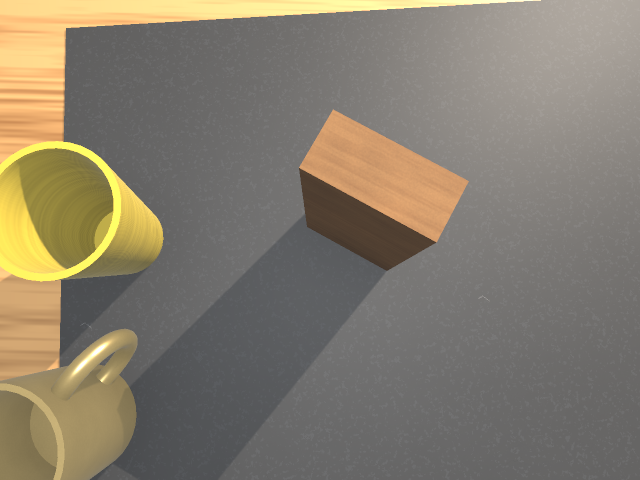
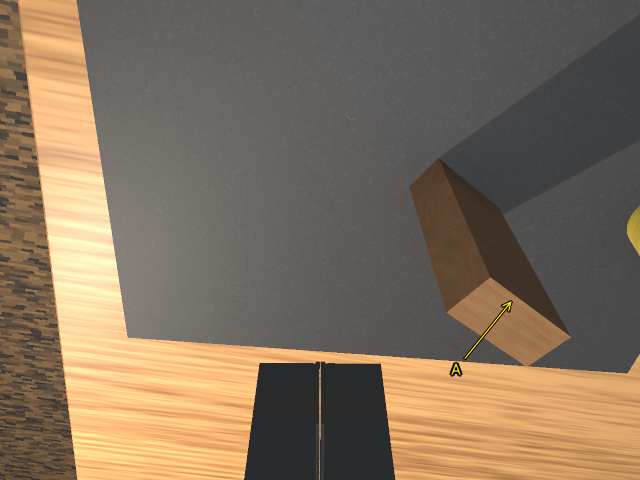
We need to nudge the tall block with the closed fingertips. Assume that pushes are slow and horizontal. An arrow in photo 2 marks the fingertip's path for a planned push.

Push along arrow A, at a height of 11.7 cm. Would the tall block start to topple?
Yes.
